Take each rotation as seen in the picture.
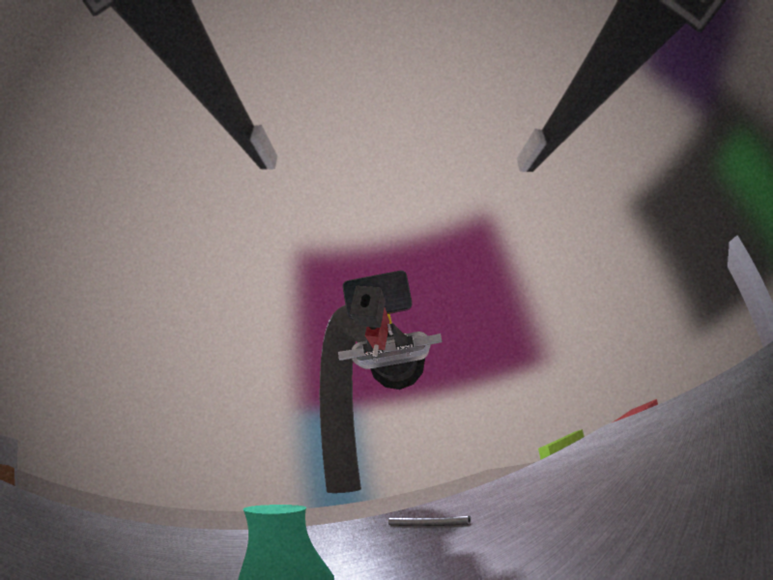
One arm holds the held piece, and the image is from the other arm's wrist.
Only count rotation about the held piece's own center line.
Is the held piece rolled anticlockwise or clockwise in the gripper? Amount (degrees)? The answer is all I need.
clockwise, 18°
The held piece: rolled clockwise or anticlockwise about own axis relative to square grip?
clockwise
